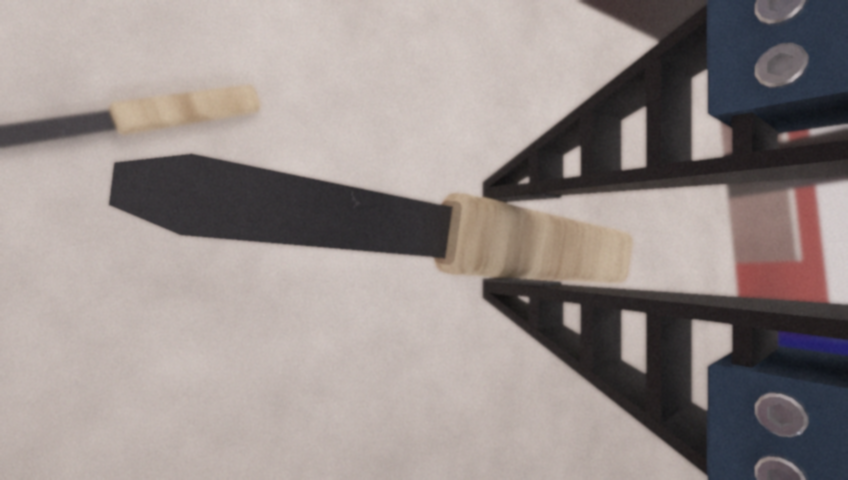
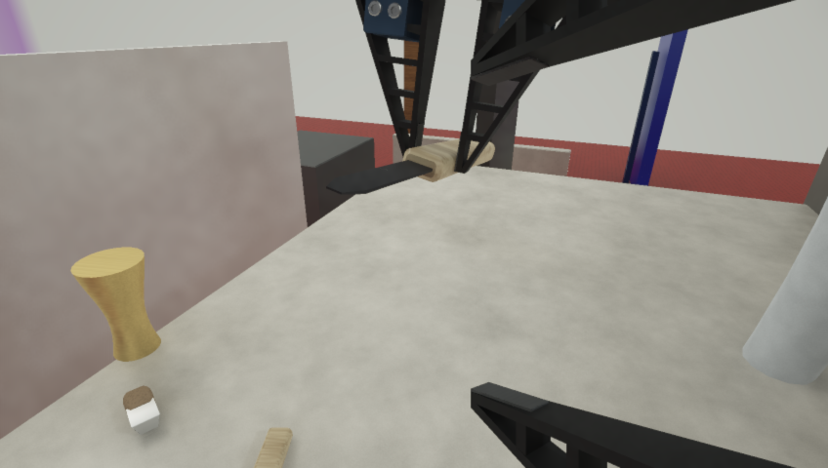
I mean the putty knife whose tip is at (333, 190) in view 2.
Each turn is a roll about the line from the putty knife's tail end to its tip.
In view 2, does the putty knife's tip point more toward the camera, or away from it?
Toward

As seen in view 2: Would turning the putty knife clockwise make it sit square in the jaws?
No
